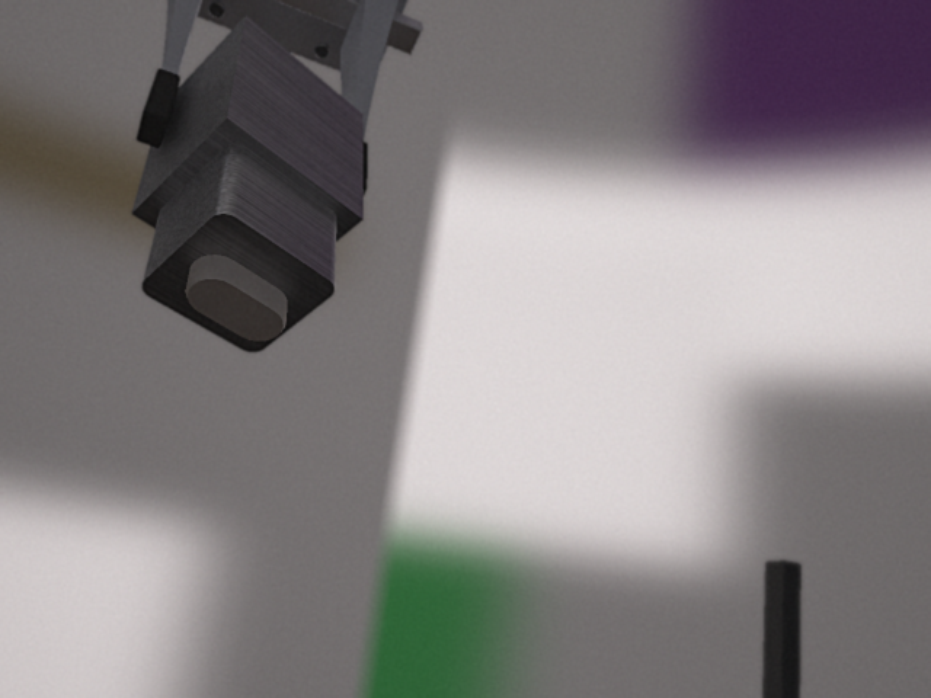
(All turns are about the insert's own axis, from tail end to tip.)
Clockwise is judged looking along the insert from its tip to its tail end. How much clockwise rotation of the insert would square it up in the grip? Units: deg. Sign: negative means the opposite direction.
-22
